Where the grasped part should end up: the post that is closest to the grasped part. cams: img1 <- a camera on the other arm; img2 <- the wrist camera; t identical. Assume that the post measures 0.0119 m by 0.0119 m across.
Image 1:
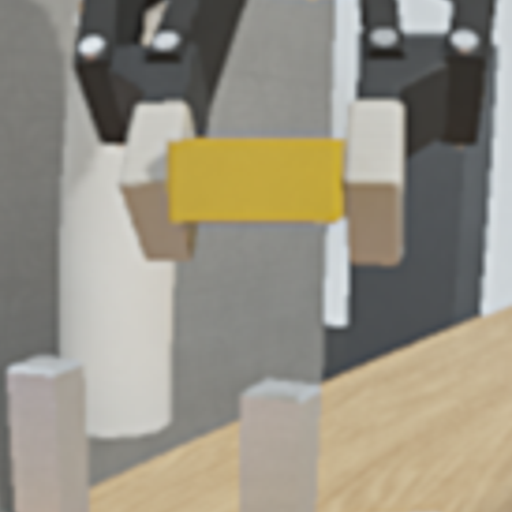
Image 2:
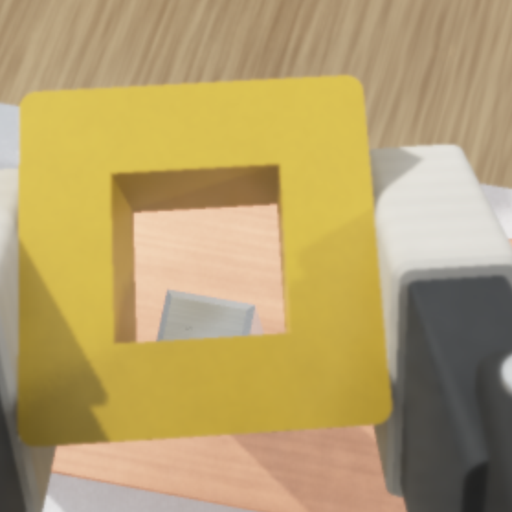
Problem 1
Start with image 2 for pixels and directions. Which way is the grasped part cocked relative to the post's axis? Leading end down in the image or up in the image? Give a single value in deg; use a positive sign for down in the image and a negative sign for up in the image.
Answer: 0.2

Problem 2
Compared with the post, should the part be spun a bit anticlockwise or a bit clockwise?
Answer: clockwise

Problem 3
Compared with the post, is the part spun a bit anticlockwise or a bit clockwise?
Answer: anticlockwise

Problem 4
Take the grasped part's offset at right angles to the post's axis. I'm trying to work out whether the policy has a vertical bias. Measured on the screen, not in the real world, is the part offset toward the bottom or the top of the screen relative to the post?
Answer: Top

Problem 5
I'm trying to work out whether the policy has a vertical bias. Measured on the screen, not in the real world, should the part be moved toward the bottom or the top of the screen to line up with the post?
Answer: Bottom
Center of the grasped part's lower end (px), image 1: x=264, y=216
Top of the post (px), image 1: x=281, y=387
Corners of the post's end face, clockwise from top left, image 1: x=247, y=390, x=267, y=379, x=315, y=385, x=297, y=396
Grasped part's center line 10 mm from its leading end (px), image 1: x=264, y=162
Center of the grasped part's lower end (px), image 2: x=208, y=279
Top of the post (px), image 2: x=201, y=340
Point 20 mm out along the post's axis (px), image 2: x=184, y=323
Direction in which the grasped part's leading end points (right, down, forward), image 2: [-0.02, 0.25, 0.97]
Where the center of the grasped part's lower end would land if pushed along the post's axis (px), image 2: x=230, y=318
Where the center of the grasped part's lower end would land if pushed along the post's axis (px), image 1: x=259, y=389

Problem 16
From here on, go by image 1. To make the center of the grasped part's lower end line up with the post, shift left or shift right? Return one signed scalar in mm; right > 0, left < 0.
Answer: 4

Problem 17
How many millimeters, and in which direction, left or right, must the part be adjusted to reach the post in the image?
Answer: 4 mm, right
